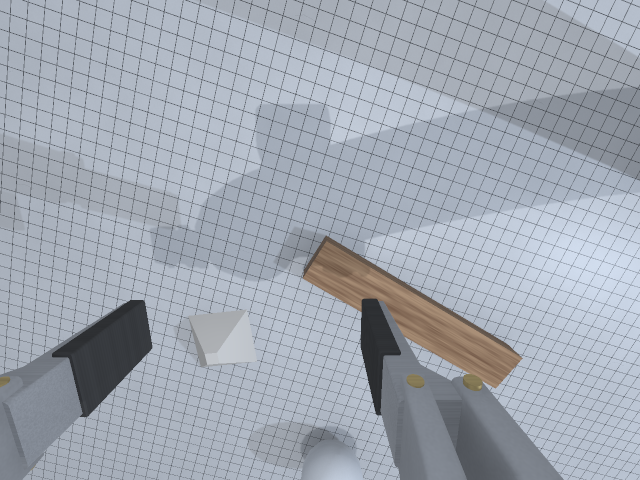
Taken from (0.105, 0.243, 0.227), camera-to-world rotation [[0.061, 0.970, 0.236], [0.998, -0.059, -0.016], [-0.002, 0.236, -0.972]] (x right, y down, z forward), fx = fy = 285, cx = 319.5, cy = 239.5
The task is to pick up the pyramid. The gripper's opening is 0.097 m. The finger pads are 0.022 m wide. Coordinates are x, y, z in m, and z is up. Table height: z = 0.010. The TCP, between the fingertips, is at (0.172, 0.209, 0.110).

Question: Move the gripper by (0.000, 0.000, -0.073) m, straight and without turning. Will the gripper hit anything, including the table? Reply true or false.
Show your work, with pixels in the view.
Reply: Path of the gripper's tip: (255, 324) to (278, 270)
Height above the table: 0.100 m to 0.027 m
Nothing is in the way.
Answer: false

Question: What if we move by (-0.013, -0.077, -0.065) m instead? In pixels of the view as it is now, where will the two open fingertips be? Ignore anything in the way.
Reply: (89, 263) and (233, 262)

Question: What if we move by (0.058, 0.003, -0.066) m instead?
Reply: (221, 348) and (354, 348)

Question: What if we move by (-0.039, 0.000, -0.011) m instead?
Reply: (146, 236) and (355, 235)

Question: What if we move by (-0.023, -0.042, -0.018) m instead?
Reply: (78, 269) and (271, 268)

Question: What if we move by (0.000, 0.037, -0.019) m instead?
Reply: (241, 301) and (427, 300)

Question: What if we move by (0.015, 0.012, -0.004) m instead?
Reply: (184, 346) and (385, 345)

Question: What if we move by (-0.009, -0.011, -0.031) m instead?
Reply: (158, 282) and (332, 281)

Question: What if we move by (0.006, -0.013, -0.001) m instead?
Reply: (127, 336) and (333, 334)
